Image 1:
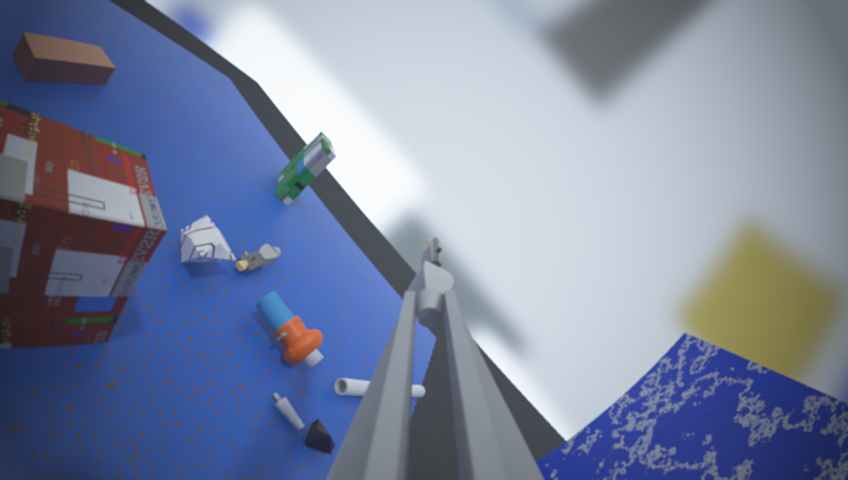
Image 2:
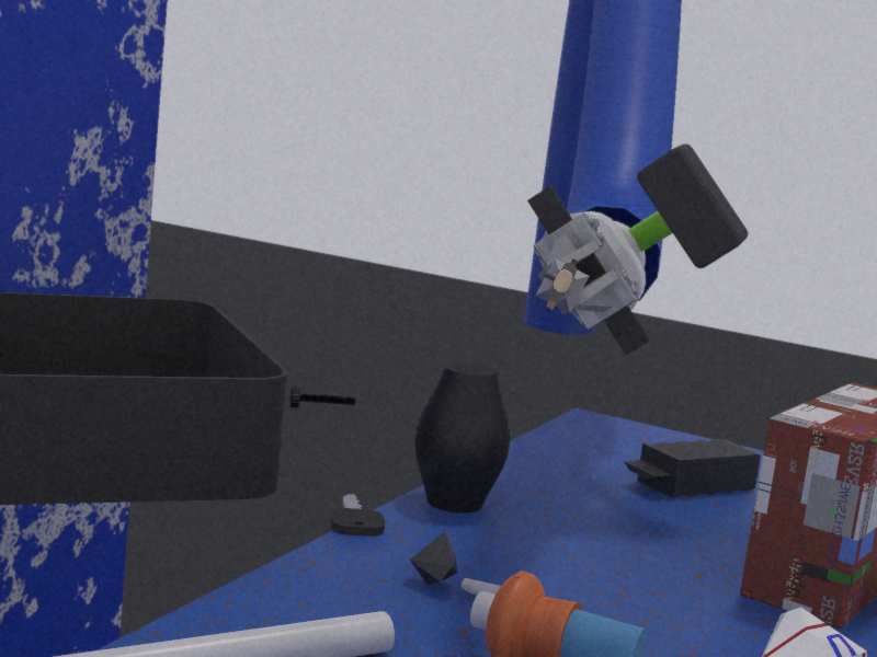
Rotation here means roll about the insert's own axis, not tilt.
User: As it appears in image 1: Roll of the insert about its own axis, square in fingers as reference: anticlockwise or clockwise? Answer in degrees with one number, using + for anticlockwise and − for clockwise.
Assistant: -30
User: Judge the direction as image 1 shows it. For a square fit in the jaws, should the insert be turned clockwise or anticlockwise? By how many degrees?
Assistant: Anticlockwise, 30°
